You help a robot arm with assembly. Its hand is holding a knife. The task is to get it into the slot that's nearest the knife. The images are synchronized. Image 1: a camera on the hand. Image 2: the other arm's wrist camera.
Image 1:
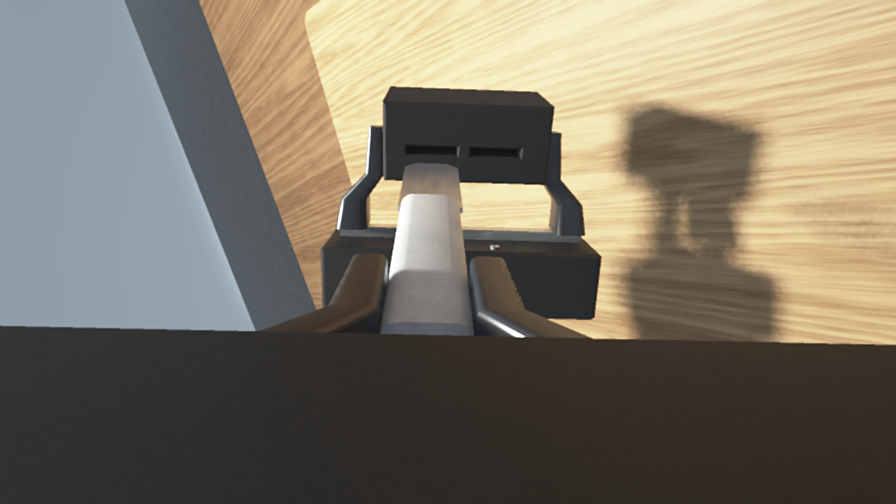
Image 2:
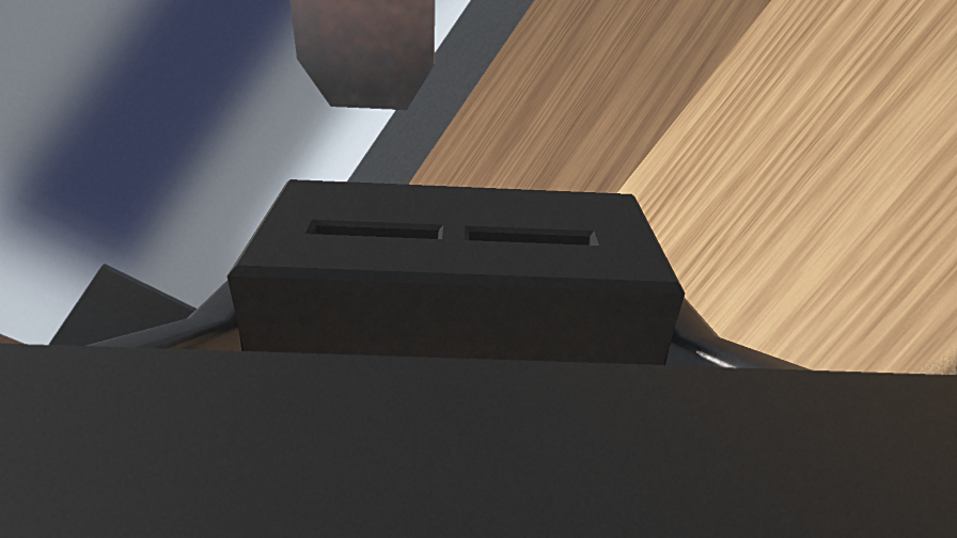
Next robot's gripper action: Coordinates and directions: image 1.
It's lined up and straight, so guide it straight in.
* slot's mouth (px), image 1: x=431, y=150
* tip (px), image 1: x=431, y=164
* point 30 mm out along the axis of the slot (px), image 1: x=431, y=167
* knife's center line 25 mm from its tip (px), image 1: x=431, y=181
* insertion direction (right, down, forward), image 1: [-0.02, -0.42, 0.91]
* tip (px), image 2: x=369, y=107
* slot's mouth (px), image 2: x=375, y=229
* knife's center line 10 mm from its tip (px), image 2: x=365, y=48
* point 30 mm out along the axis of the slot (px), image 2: x=367, y=76
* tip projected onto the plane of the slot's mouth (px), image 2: x=375, y=229
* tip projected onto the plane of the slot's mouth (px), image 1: x=431, y=150
